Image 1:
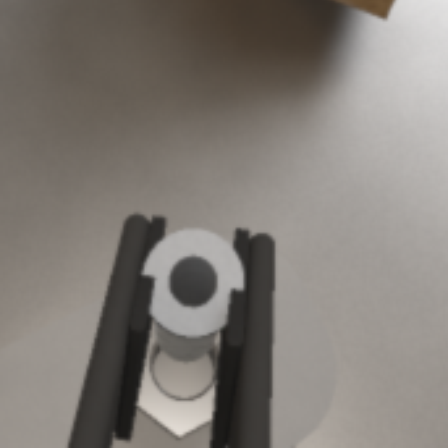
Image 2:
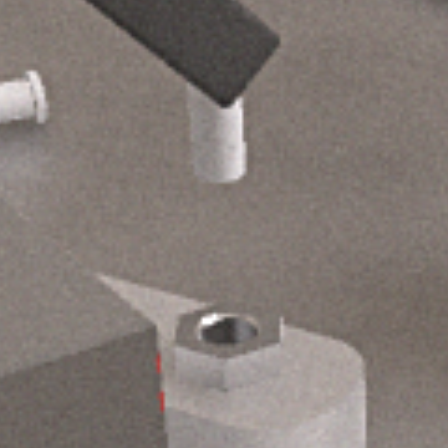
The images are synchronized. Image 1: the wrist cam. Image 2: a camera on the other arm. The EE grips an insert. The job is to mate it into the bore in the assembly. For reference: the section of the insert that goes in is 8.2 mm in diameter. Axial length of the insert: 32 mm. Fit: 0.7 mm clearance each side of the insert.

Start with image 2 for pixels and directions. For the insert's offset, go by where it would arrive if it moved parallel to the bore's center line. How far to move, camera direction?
1 mm toward the camera.

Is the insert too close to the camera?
No.

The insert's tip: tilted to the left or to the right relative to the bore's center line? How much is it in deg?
0°

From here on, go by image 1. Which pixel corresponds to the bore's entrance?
[184, 362]

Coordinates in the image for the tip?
[186, 328]

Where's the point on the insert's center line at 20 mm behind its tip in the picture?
[190, 300]

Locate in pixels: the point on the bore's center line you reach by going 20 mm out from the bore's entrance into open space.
[187, 342]

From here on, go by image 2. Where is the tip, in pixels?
[219, 171]

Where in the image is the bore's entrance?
[228, 329]

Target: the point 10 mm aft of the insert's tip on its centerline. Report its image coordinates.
[215, 111]

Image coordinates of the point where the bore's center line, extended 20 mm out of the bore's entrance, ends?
[220, 219]

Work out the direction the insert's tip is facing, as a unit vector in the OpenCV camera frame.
[0.01, 0.79, 0.61]

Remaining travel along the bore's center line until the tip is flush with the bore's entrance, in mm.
28 mm

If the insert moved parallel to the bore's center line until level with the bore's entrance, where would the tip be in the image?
[229, 327]

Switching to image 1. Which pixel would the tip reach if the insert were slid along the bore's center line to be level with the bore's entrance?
[181, 357]
